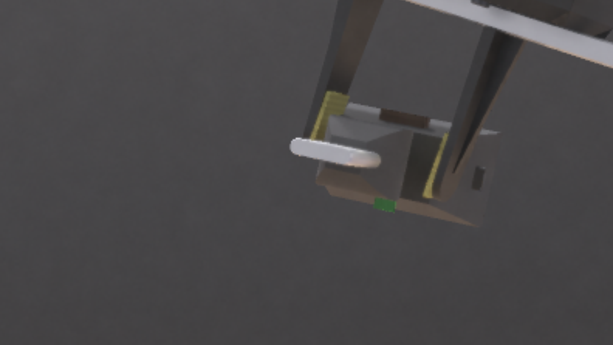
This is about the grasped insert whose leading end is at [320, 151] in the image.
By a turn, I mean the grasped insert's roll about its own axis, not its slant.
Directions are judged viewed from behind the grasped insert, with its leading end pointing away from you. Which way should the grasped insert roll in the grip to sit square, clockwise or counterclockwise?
Counterclockwise
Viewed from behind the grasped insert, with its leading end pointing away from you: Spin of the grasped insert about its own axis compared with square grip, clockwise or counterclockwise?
Clockwise
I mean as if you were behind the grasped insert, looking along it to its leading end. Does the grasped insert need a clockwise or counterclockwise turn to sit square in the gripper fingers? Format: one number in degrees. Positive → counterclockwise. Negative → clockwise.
8
